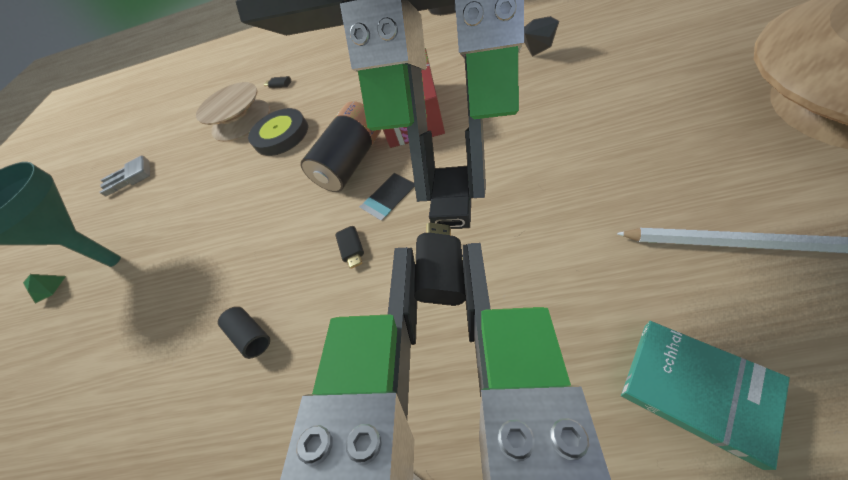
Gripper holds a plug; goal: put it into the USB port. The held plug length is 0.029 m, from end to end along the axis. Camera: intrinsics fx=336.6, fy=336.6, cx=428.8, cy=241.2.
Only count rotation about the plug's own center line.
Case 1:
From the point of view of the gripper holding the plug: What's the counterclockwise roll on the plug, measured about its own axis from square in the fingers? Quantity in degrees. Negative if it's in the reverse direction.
-15
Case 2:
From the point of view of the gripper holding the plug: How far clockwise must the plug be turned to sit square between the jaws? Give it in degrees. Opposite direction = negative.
-15
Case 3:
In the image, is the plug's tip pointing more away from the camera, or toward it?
Away
